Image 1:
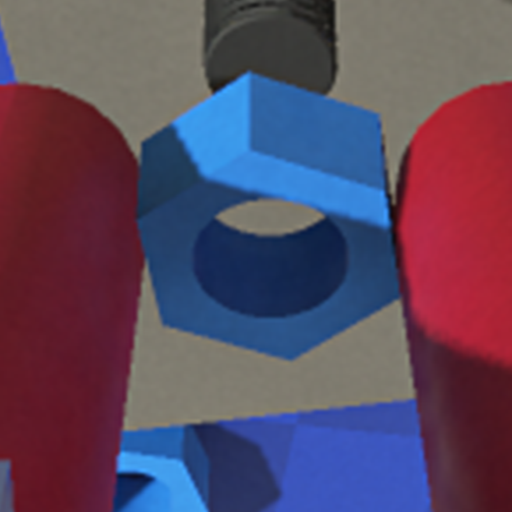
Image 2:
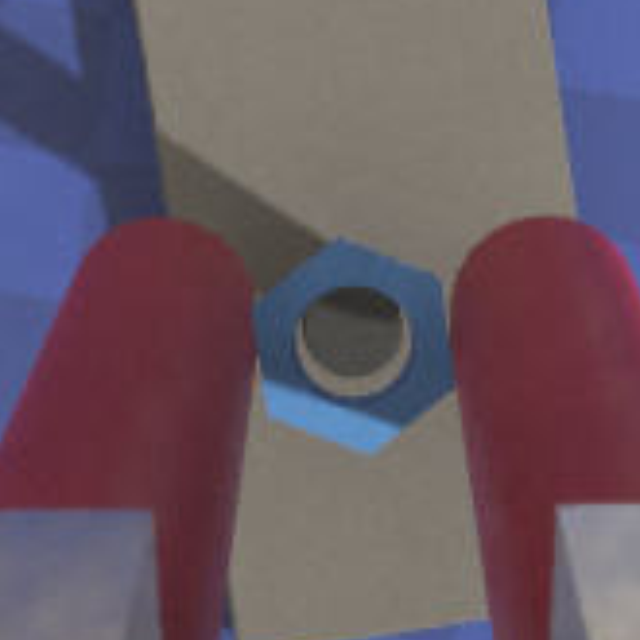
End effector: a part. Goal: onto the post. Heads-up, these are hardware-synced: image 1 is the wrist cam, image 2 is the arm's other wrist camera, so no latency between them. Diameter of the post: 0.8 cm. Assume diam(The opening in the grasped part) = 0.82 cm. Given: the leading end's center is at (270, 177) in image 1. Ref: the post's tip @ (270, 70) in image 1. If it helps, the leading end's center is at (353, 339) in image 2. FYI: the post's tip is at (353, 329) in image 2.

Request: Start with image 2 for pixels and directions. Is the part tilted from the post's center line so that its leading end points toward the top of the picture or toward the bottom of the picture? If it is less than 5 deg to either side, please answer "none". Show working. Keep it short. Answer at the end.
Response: Leading end at (353, 339)
10 mm back along its center line: (354, 351)
If it were straight, that would be at (353, 350)
The difference has a component of 0.0 px toward the bottom of the picture
At about 15.31 px/mm, that's 0.0 / 15.31 = 0.0 mm
Its back end leans asin(0.0 / 10) = 0° that way
Final answer: none
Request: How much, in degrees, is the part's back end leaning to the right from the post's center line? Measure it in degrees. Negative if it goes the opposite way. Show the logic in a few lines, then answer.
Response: Leading end at (353, 339)
10 mm back along its center line: (354, 351)
If it were straight, that would be at (353, 350)
The difference has a component of 0.1 px to the right
At about 15.37 px/mm, that's 0.1 / 15.37 = 0.0 mm
Its back end leans asin(0.0 / 10) = 0° that way
Final answer: 0
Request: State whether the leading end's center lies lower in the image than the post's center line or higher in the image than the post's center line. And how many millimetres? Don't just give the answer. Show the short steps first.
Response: Leading end at (353, 339), post at (353, 329)
Gap along the axis ≈ 9.9 mm
Pushed straight on, it lands at (353, 329)
Its miss has a component of 0.5 px toward the bottom of the picture
Scale that way ≈ 12.92 px/mm
Offset = 0.5 / 12.92 = 0.0 mm
Final answer: 0.0 mm
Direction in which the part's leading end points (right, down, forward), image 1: [-0.03, -0.65, 0.76]
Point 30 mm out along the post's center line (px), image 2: (353, 364)
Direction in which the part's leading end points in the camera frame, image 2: [-0.03, -0.07, 1.00]
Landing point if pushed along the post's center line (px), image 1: (269, 69)
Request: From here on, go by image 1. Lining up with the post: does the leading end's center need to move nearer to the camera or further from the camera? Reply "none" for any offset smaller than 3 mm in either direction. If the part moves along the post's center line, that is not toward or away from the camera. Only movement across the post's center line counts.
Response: none
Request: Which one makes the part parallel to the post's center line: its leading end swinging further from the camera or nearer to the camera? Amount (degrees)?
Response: 0 deg
